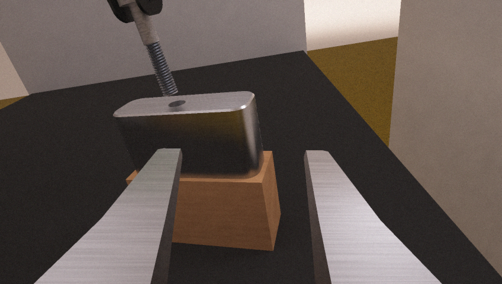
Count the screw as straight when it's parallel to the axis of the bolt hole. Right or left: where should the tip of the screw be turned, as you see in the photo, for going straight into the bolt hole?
left

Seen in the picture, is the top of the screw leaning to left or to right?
left

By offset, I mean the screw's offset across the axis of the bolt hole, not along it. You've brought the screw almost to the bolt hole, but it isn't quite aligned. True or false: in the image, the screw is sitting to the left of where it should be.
True

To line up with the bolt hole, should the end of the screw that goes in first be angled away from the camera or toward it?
away

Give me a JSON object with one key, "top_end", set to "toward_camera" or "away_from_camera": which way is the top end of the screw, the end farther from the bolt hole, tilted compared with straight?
{"top_end": "away_from_camera"}

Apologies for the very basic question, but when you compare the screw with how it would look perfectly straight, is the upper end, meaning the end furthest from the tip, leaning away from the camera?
Yes
